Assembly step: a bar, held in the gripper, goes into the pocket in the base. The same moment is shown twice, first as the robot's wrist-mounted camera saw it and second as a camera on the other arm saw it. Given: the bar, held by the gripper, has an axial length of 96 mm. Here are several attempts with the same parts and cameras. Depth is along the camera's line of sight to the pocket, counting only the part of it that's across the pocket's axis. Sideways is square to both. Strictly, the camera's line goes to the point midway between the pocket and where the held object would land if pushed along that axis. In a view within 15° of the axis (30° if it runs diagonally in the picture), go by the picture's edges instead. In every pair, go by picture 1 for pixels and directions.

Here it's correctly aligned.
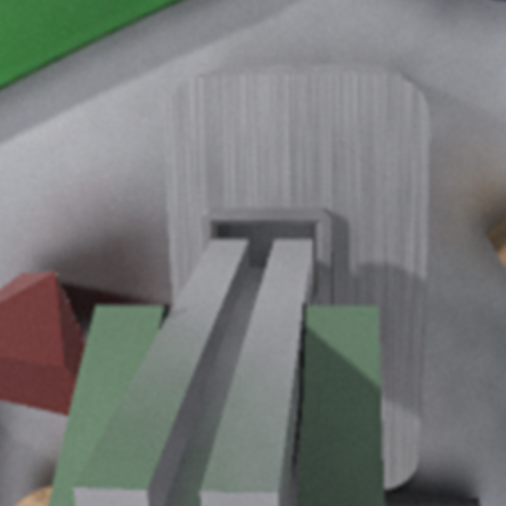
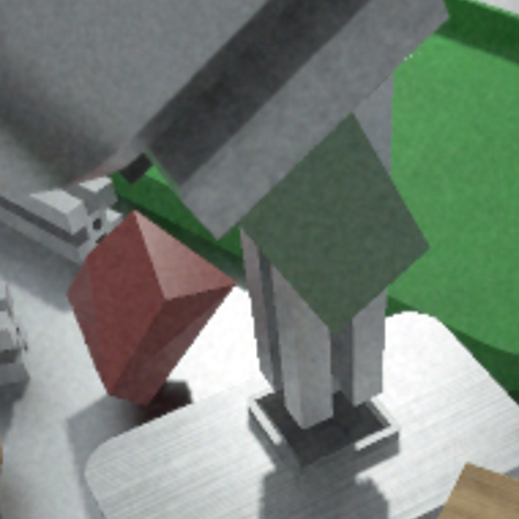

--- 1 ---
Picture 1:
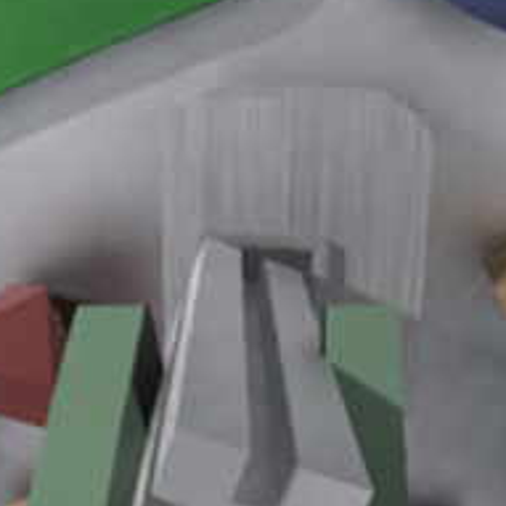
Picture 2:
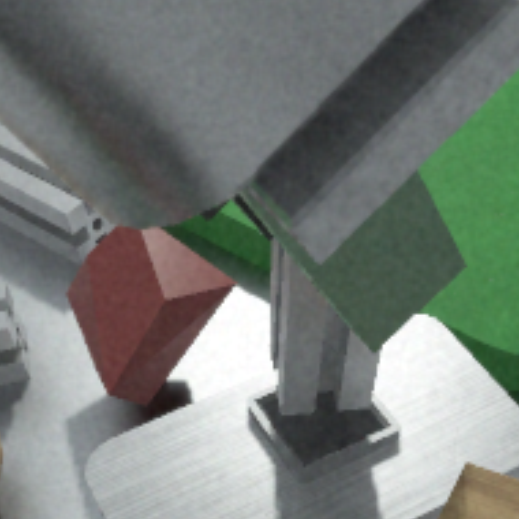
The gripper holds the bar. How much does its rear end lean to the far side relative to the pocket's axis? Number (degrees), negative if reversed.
-5.6

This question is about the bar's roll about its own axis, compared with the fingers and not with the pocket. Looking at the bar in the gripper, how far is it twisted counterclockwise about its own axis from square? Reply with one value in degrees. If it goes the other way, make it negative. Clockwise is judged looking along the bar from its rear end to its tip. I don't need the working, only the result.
-22.1

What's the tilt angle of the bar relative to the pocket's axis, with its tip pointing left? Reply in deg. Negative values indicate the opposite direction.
5.5

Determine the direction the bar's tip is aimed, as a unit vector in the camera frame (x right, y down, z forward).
[-0.12, -0.26, 0.96]

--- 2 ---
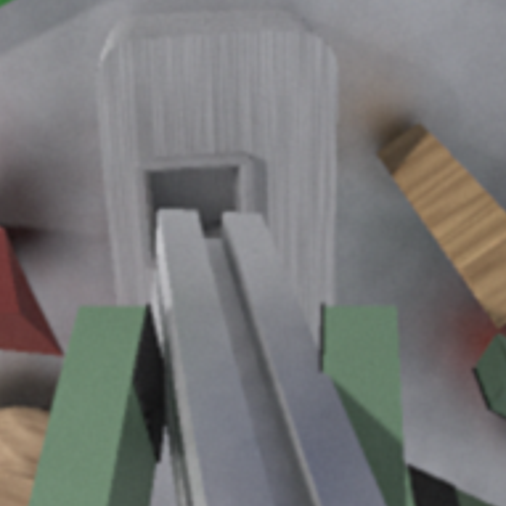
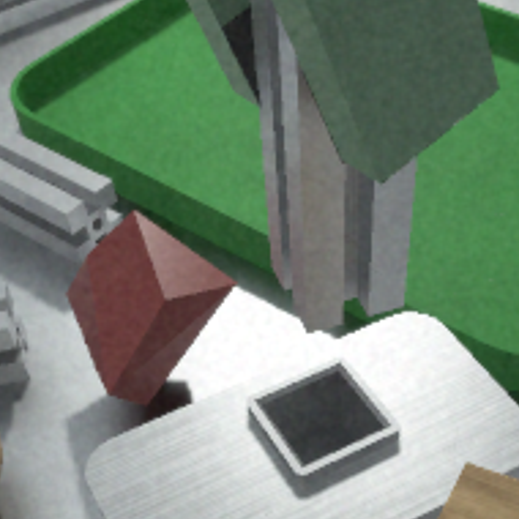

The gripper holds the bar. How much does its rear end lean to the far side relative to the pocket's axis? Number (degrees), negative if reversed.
0.1

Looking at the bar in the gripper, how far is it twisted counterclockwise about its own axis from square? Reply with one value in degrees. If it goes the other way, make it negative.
-9.4

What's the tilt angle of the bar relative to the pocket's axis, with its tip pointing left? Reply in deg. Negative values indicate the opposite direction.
2.7

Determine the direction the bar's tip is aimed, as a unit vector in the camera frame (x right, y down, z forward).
[-0.24, -0.47, 0.85]

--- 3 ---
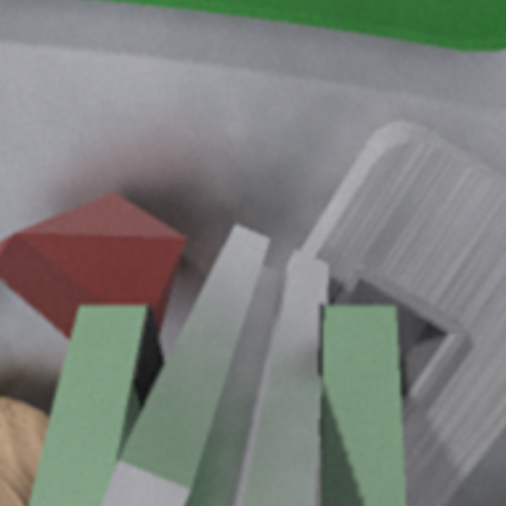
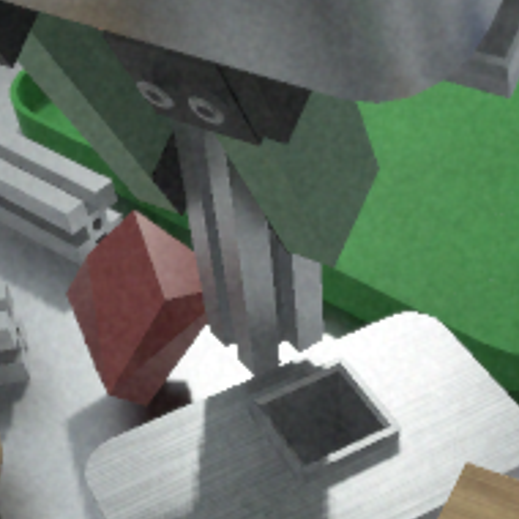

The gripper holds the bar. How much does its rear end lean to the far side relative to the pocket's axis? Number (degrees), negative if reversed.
-0.3

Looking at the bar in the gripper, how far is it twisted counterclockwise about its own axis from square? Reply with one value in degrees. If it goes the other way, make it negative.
-24.2

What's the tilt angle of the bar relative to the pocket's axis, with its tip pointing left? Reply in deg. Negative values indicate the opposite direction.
0.3

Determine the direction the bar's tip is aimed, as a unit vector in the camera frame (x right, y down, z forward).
[0.00, -0.32, 0.95]

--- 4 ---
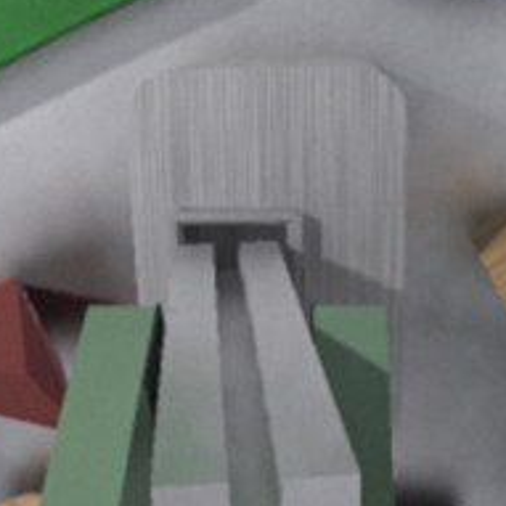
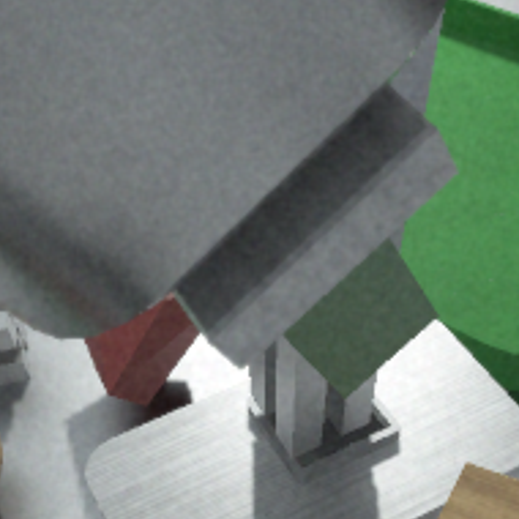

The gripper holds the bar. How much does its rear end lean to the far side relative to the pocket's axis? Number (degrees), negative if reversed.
-4.3

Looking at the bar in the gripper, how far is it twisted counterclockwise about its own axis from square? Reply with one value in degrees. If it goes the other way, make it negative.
0.1

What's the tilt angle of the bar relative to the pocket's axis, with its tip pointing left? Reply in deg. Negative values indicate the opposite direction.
7.9

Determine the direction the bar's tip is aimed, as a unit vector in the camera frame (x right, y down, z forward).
[-0.16, -0.31, 0.94]
